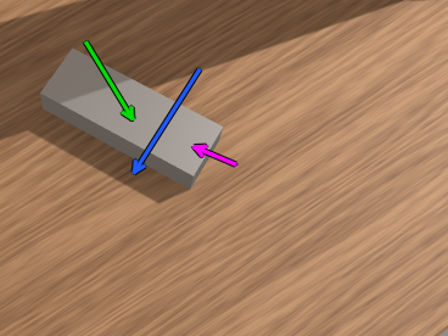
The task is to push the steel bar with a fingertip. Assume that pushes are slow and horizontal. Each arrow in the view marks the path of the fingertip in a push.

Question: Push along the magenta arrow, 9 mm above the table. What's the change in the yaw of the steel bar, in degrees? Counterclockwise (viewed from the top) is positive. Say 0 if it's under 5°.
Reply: 0
